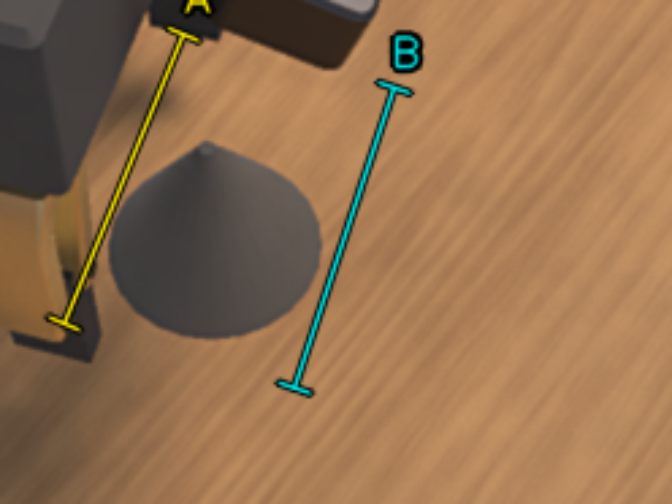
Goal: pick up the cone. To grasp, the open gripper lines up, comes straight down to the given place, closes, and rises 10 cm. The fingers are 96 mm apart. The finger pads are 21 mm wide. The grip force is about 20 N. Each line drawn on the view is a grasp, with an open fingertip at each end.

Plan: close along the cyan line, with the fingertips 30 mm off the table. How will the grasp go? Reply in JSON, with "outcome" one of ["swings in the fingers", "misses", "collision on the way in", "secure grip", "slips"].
{"outcome": "misses"}
